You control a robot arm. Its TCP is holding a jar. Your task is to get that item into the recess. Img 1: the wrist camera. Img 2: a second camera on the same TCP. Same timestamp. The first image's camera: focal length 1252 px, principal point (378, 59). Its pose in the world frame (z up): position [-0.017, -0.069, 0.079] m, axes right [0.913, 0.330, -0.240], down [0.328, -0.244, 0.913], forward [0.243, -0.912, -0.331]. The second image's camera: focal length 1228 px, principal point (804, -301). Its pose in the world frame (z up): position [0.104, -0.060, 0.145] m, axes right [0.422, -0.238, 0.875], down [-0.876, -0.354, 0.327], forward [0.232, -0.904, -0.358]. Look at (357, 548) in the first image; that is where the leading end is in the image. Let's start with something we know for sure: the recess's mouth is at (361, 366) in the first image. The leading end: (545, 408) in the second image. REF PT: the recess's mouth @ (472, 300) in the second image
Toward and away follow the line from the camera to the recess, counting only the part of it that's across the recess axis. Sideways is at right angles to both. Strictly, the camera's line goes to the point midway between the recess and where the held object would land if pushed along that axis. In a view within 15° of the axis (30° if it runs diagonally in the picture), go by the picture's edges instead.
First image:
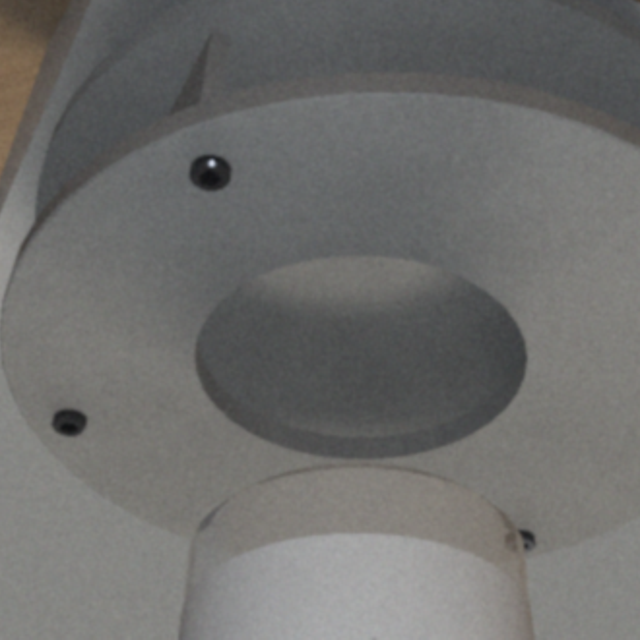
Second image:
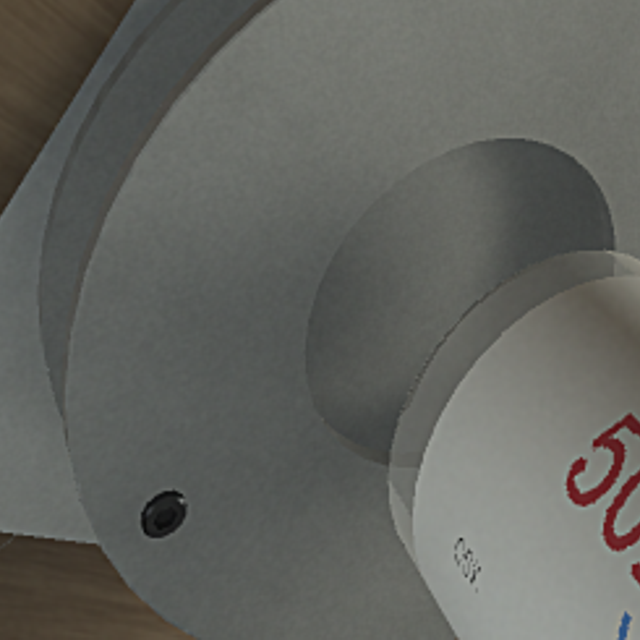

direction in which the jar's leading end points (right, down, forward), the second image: [-0.61, -0.05, 0.79]
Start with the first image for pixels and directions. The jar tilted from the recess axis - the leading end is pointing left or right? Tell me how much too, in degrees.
0°
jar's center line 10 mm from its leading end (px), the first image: (356, 621)
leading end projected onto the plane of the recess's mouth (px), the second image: (455, 304)
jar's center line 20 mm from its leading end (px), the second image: (615, 489)
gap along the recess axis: 31.8 mm
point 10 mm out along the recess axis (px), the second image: (498, 329)
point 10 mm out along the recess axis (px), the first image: (360, 421)
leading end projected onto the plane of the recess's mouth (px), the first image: (360, 355)
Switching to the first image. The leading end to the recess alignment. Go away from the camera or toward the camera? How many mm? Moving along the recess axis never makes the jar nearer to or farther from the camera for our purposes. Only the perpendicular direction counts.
away, 2.8 mm
